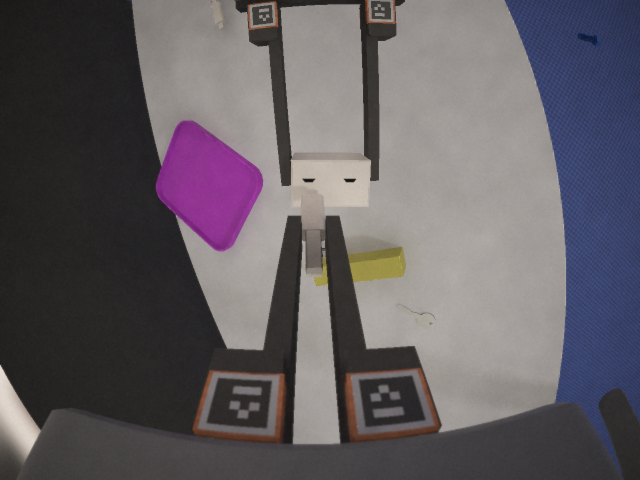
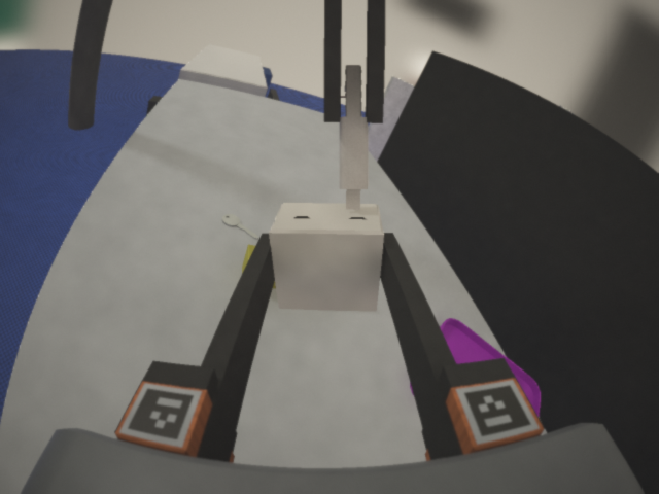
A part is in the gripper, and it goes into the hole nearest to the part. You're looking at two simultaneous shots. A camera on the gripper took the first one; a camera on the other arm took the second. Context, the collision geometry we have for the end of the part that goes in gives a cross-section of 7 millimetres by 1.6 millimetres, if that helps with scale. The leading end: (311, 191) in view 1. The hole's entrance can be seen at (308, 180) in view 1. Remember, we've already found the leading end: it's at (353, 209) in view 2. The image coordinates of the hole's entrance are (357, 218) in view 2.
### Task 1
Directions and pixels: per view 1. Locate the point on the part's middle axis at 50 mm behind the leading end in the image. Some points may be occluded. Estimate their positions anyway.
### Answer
(313, 241)

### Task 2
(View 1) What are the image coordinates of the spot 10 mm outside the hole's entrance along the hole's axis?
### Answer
(308, 183)

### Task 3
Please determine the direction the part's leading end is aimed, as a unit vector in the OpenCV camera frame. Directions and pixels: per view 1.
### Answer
[-0.05, -0.64, 0.76]

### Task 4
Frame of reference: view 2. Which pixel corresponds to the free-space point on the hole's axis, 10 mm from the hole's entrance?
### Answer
(358, 198)

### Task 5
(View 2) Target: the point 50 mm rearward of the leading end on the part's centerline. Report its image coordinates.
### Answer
(353, 108)

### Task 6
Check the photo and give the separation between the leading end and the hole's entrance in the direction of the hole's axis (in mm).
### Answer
1.4 mm

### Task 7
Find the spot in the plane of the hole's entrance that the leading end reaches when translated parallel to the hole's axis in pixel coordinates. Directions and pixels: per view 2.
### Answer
(353, 212)

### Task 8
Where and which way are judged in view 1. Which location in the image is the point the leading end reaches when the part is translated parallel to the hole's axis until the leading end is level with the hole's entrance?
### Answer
(311, 190)

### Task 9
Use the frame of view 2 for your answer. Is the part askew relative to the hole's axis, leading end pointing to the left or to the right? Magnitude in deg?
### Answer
Right, 1°

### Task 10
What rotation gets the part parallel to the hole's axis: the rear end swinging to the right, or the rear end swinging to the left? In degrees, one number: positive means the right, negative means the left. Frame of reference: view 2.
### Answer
1

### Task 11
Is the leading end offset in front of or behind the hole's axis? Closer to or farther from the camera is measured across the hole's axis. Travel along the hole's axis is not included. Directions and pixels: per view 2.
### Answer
Behind

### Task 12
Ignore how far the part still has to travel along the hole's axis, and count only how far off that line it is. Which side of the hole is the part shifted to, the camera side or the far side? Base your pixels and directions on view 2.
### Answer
The far side, 6.7 mm.

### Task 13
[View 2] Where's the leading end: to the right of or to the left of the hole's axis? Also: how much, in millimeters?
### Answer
Left, 2.2 mm

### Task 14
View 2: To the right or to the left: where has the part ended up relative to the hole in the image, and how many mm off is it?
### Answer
To the left, 2.2 mm

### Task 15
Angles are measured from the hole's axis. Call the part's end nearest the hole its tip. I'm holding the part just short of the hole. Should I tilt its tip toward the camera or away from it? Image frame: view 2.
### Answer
Away from the camera.

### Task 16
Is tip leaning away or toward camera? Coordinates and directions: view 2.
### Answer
toward

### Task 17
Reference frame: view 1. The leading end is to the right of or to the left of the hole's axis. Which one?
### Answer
Right
